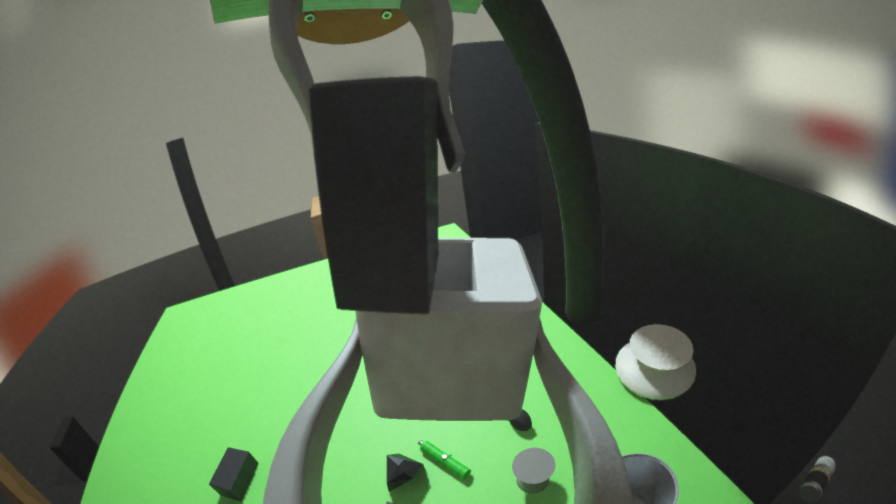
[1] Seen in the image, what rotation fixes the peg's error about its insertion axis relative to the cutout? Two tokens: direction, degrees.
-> anticlockwise 2

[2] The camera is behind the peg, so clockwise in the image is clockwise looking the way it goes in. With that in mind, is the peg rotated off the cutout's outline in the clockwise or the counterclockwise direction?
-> It's rotated off in the clockwise direction.

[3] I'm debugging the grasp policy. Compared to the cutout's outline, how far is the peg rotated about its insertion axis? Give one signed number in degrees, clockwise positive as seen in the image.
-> 2°

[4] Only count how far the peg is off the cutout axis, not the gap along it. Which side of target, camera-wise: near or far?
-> Near.

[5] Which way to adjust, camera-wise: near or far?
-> Far.

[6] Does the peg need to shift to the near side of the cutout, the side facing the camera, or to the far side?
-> far

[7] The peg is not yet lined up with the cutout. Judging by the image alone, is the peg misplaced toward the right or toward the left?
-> Toward the left

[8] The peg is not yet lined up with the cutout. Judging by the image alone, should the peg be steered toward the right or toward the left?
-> Toward the right

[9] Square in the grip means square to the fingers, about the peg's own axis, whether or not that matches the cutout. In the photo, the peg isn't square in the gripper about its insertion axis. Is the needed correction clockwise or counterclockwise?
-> Counterclockwise

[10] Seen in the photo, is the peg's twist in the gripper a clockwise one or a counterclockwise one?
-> It's a clockwise twist.

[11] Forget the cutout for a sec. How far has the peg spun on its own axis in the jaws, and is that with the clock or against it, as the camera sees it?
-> 26 degrees with the clock
